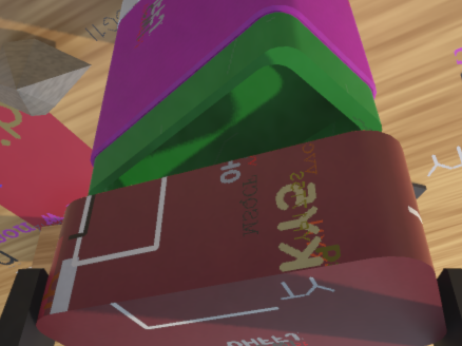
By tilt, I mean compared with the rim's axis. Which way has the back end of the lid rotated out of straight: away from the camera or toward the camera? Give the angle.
Away from the camera, 1.7°

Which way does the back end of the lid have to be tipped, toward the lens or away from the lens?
Toward the lens

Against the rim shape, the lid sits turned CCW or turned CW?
CW

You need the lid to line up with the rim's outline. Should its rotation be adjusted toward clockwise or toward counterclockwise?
It should be adjusted toward counterclockwise.

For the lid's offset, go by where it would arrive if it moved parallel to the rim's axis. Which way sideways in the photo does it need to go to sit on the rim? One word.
left

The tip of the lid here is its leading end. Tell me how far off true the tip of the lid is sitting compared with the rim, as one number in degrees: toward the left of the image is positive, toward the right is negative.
-2.0°

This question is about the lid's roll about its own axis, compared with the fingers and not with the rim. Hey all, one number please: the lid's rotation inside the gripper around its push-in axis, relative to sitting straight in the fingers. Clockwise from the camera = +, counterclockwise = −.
-21.1°

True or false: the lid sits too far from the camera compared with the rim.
True

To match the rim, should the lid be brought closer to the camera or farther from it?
Closer

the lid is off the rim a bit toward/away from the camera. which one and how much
away, 3.5 mm
